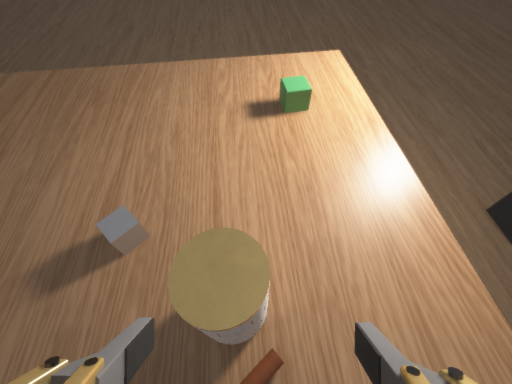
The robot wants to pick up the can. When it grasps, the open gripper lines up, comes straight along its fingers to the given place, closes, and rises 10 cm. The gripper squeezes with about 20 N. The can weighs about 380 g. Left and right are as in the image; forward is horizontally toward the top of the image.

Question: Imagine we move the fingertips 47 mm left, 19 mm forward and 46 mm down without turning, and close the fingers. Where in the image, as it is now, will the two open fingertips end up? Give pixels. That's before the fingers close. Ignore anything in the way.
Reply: (119, 311) and (263, 314)

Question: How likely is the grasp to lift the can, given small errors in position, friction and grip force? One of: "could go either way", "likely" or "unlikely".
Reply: unlikely
